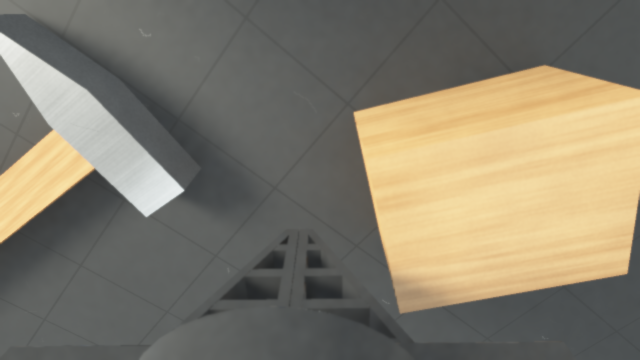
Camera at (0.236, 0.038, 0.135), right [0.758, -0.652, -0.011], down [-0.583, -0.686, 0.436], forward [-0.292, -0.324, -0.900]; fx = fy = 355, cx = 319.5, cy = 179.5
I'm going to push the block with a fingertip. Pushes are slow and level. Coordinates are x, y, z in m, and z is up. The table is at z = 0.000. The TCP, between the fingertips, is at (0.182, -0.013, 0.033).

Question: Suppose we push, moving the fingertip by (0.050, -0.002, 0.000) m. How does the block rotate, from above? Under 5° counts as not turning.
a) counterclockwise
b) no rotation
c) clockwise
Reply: c

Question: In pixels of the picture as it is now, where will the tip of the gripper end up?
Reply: (424, 163)
